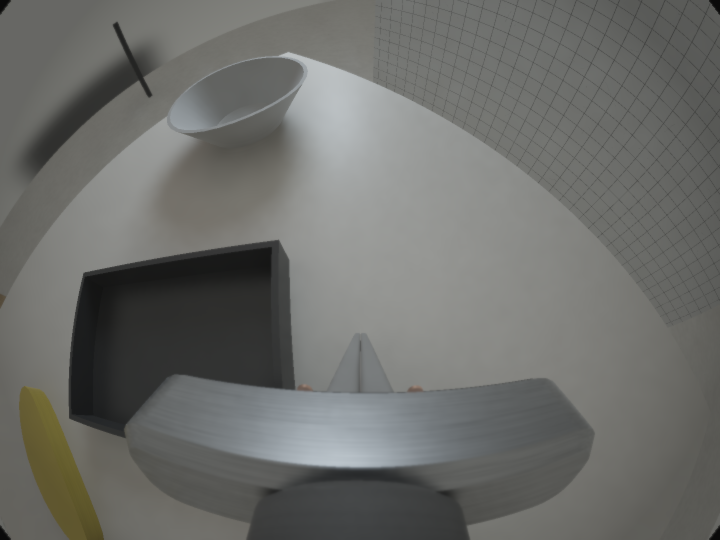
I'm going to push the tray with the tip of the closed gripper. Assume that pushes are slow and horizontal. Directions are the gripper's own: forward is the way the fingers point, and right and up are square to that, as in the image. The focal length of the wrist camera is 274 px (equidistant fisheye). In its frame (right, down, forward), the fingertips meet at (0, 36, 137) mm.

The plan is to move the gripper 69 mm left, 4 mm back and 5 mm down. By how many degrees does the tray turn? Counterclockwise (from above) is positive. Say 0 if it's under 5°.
0

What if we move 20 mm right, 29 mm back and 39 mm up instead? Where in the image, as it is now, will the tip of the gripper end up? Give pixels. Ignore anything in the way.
(415, 287)
